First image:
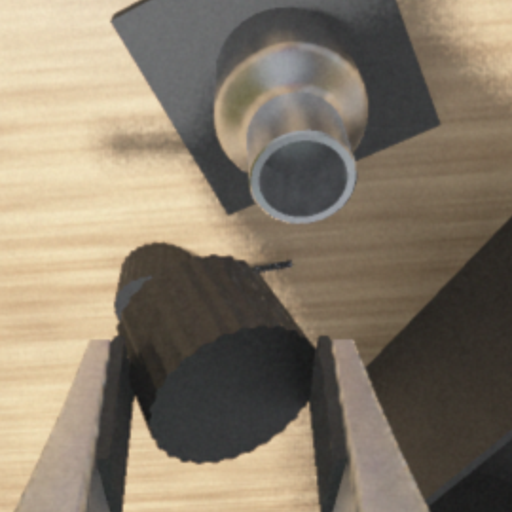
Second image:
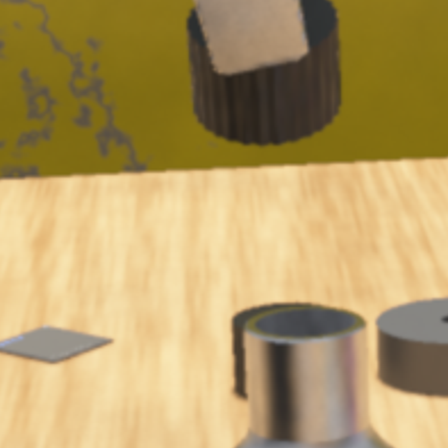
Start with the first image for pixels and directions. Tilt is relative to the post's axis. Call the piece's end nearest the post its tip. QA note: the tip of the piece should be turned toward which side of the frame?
Right
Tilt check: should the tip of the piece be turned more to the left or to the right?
right
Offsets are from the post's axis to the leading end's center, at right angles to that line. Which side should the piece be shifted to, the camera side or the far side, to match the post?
The camera side, 4.2 mm.
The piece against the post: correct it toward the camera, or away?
toward the camera
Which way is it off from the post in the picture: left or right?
Left
